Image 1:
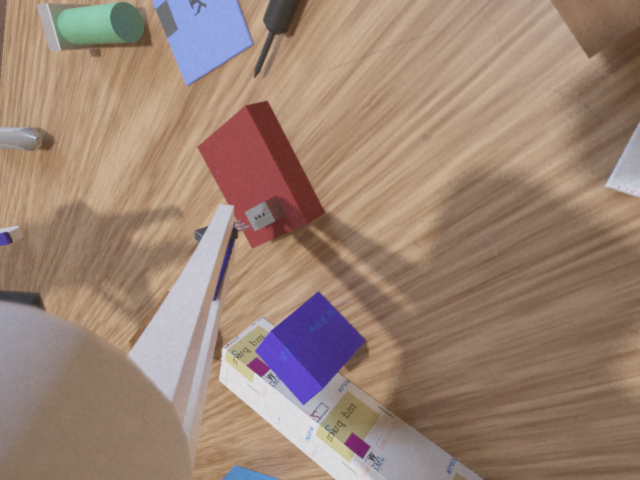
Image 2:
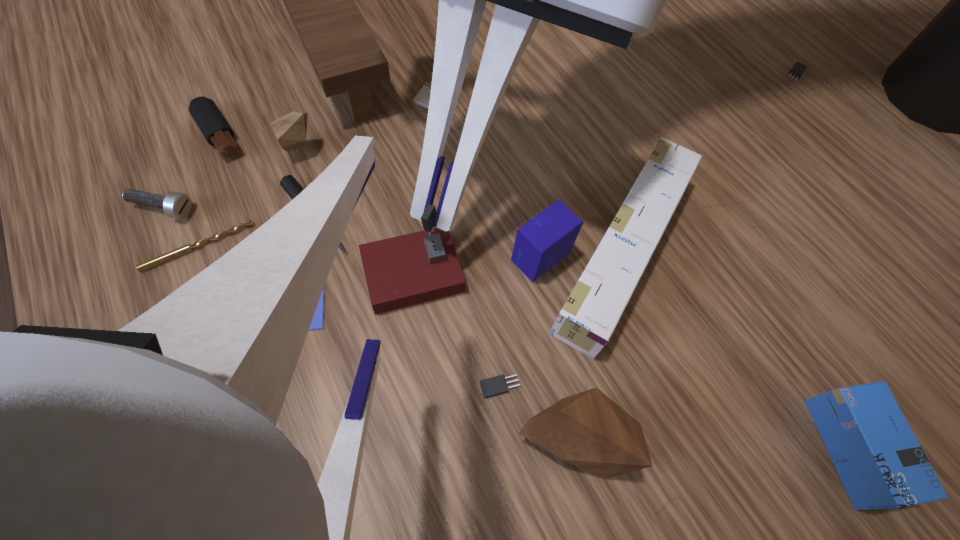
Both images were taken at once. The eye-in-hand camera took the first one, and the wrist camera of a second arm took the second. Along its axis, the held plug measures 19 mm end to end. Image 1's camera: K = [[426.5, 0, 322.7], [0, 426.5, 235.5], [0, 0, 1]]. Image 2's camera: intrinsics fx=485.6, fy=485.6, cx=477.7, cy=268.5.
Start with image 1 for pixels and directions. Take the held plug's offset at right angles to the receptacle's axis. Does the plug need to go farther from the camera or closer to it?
Farther from the camera, by 2.7 mm.
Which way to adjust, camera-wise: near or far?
Far.
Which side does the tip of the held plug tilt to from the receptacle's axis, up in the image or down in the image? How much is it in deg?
Down, 5 degrees
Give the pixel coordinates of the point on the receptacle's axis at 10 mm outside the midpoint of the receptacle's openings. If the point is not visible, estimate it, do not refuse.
(241, 225)
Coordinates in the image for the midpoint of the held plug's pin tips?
(244, 223)
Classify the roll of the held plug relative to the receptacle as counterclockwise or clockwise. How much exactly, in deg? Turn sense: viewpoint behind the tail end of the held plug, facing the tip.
Clockwise, 41 degrees
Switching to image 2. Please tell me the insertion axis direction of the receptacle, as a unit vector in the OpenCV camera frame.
[-0.05, 0.47, 0.88]
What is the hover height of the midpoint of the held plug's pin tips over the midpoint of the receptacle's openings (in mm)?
10.6 mm
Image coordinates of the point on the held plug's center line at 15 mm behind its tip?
(428, 216)
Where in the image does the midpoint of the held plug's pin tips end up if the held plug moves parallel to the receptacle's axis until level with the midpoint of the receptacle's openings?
(433, 241)
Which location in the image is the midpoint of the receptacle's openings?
(434, 245)
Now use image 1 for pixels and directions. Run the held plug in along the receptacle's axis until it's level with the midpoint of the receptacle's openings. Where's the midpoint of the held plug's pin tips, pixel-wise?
(263, 214)
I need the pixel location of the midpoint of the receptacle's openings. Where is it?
(259, 216)
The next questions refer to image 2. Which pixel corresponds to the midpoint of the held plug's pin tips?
(432, 231)
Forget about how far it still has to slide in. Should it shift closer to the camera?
Yes
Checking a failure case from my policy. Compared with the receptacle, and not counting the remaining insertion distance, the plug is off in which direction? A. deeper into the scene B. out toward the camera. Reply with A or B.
A
